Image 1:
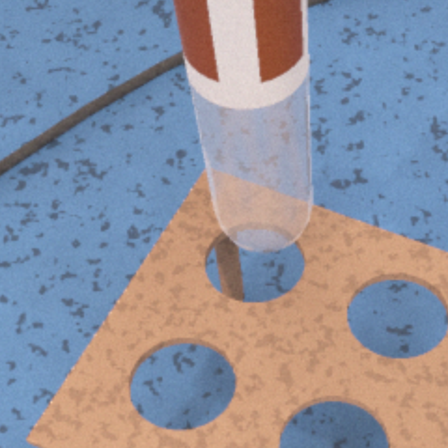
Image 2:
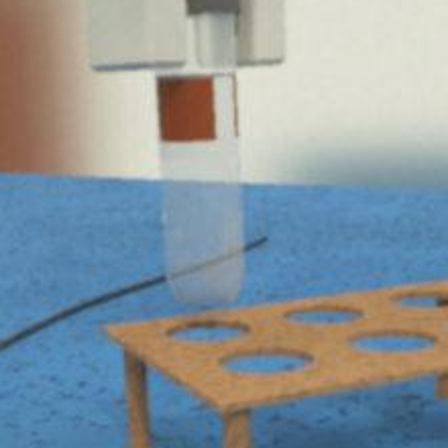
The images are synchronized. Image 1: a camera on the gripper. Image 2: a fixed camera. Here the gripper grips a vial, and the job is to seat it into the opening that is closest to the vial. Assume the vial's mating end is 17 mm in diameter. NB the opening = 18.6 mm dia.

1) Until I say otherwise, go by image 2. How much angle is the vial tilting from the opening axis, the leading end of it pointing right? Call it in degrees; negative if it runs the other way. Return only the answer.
0
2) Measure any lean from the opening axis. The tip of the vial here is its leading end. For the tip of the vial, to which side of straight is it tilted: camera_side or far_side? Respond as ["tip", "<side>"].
["tip", "far_side"]
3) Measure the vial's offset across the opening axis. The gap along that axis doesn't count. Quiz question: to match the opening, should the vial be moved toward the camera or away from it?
Toward it
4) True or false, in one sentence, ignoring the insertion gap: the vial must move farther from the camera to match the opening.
False, it must not move farther from the camera.
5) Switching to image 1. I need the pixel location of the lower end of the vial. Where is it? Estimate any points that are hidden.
(266, 235)
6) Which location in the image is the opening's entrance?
(254, 261)
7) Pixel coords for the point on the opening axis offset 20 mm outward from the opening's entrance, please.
(246, 174)
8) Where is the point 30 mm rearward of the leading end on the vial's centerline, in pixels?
(250, 85)
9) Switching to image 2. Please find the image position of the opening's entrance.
(208, 330)
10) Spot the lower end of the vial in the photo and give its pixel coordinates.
(207, 308)
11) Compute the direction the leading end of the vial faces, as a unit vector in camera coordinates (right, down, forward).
[0.05, 0.96, 0.27]
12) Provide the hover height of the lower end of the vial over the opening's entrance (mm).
4 mm
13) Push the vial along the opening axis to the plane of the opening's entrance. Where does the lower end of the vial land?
(208, 326)
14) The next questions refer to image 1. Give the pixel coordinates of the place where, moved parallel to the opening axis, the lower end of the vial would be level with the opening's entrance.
(267, 252)
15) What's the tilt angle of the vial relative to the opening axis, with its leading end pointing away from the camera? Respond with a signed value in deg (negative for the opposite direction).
1
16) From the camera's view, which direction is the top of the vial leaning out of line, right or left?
Left
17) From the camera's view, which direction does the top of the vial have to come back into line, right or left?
Right
